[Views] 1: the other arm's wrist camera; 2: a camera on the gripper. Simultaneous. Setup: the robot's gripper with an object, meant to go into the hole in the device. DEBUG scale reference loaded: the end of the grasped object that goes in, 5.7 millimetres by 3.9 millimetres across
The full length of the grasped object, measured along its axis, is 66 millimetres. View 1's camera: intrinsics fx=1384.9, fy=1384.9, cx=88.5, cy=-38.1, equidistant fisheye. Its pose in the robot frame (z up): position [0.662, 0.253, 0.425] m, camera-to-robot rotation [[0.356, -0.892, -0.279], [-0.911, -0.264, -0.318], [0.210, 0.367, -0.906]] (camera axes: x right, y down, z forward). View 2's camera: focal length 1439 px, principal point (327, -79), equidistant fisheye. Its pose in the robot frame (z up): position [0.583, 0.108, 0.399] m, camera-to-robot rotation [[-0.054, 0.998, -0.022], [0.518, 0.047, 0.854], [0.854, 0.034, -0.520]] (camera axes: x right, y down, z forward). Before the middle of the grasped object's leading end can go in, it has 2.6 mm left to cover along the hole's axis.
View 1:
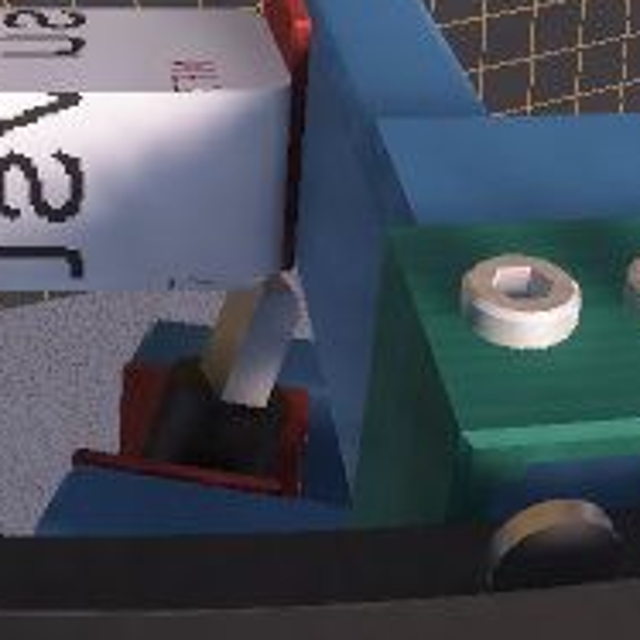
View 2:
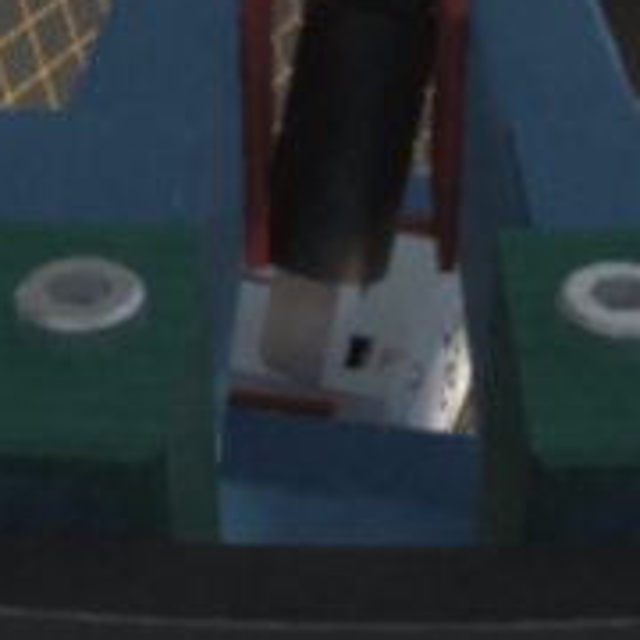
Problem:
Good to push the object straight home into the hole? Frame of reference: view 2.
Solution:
Not yet. Tilt the object's rear end 12 degrees to the left and 15 degrees toward the viewer, pivoting on its tip. Turn it 12 degrees anticlockwise, as seen from its rear end. Move the object 2.4 mm to the right and 6.9 mm away from the viewer. Then guide it straight in.

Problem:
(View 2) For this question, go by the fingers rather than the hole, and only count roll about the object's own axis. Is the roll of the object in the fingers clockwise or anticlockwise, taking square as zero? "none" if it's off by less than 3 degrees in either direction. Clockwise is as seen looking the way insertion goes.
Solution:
clockwise
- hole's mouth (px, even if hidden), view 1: (178, 252)
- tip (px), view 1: (271, 281)
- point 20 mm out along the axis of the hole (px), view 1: (172, 466)
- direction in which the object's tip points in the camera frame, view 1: [0.30, -0.95, -0.12]
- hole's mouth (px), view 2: (327, 346)
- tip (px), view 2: (298, 372)
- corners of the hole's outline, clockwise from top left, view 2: (301, 326), (369, 339), (355, 367), (285, 354)
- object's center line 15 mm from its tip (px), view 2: (335, 192)
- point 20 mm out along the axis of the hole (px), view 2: (327, 135)
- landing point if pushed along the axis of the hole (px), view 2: (298, 398)
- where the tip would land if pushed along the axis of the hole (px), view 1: (273, 251)
